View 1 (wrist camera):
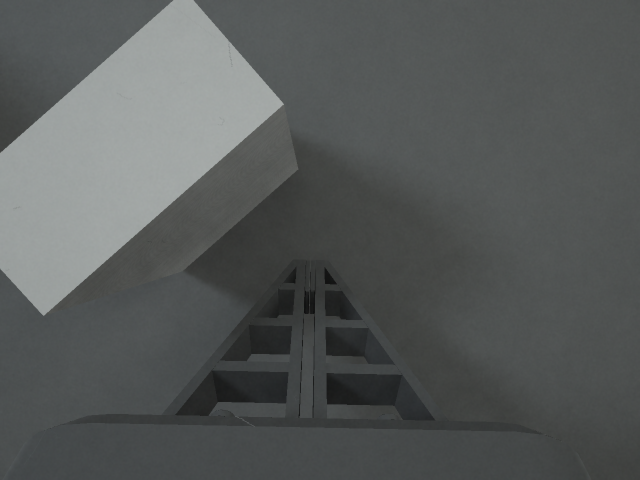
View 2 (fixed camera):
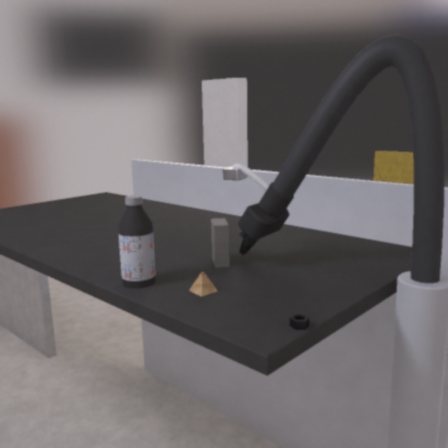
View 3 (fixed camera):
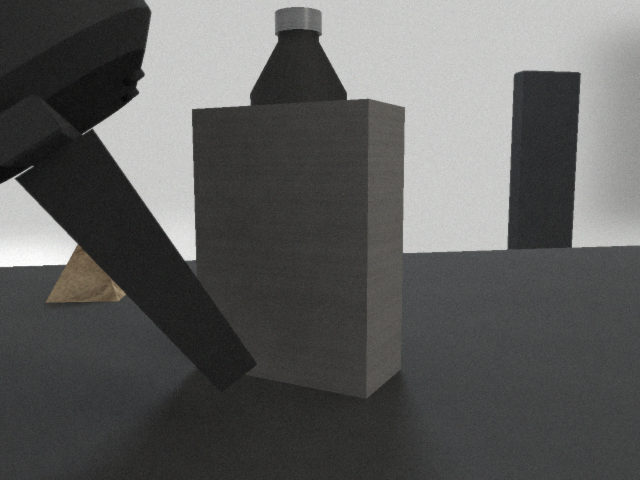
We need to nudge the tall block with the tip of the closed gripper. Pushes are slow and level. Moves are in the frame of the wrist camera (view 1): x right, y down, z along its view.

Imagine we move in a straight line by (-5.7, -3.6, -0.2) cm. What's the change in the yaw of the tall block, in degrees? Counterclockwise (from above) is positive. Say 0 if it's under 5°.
-45

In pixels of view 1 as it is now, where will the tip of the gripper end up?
(159, 176)

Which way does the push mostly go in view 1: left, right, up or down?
left

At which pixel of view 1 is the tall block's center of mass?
(183, 180)
